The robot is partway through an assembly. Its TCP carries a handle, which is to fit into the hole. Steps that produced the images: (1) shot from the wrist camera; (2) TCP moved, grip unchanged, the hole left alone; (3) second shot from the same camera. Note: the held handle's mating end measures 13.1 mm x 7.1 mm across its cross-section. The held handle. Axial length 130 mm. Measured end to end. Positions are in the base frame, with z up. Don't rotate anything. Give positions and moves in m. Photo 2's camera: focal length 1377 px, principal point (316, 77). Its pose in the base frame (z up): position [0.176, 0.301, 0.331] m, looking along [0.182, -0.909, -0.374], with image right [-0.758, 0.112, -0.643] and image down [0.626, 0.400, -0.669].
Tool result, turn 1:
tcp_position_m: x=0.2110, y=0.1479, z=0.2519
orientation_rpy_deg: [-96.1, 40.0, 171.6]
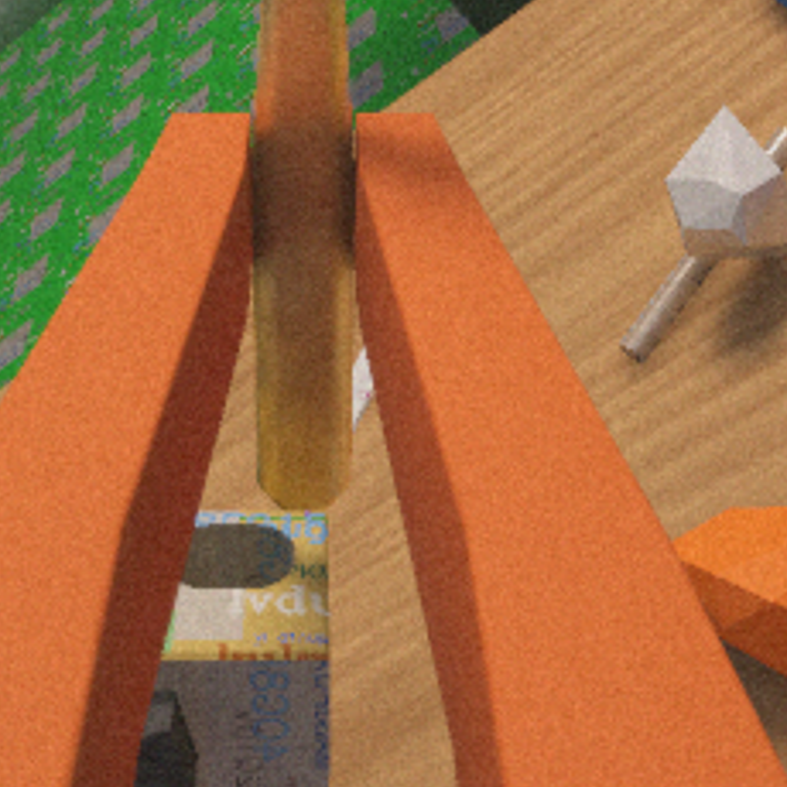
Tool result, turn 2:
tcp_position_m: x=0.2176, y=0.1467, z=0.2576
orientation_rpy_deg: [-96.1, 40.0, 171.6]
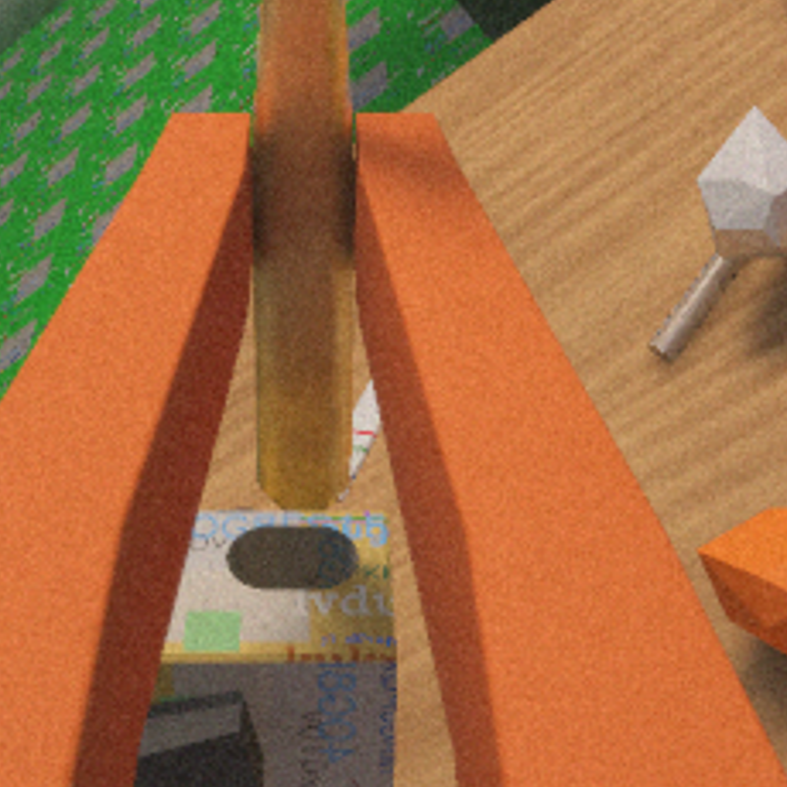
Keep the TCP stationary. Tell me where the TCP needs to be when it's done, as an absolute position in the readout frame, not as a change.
x=0.2176, y=0.1467, z=0.2576
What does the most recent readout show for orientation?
[-96.1, 40.0, 171.6]
